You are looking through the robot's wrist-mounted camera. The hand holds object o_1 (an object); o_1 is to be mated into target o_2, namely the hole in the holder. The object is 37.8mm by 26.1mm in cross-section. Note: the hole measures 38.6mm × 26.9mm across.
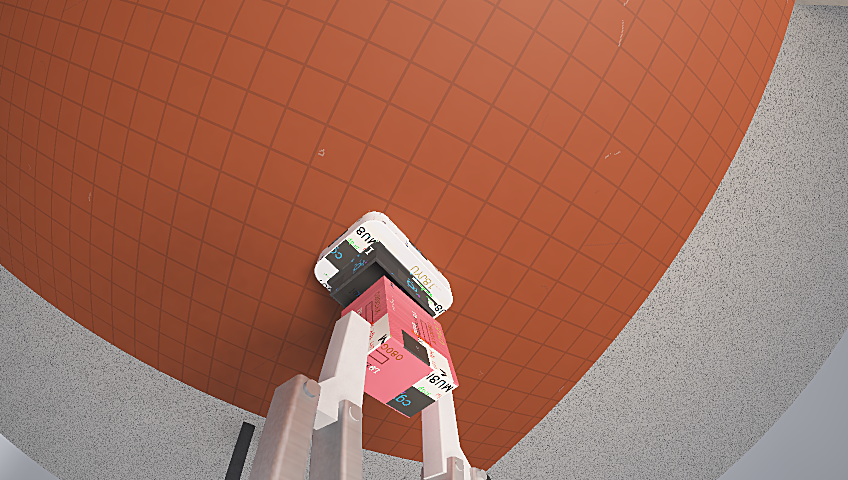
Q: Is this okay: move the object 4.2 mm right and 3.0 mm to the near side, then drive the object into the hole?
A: Not yet. That move goes the wrong way. Swing the object's back end 4° left, pivoting on its leading end. Shift the object 4.2 mm left and 3.0 mm to the near side. Then guide it straight in.
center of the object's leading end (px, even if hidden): [392, 317]
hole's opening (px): [383, 306]
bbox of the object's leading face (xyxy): [343, 276, 438, 353]
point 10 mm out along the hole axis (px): [382, 319]
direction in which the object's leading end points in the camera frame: [-0.16, -0.42, 0.89]
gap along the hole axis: 4.8 mm
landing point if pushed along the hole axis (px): [392, 311]
